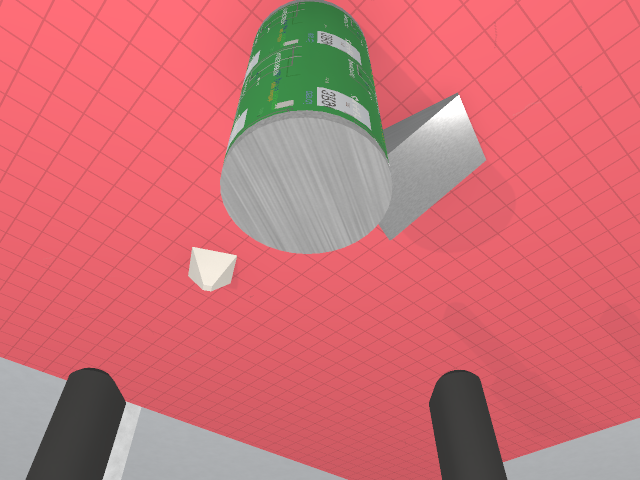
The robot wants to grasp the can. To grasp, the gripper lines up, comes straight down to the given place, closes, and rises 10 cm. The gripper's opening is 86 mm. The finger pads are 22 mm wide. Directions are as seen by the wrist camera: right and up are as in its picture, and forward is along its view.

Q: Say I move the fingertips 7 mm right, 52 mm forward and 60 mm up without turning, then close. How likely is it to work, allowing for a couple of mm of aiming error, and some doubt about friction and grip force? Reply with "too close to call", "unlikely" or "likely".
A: too close to call

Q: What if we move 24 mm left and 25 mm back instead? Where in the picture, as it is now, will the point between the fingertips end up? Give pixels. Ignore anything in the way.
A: [161, 419]

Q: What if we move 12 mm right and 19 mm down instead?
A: [321, 453]

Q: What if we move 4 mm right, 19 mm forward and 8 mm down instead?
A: [295, 392]

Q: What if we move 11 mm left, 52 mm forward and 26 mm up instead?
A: [260, 277]
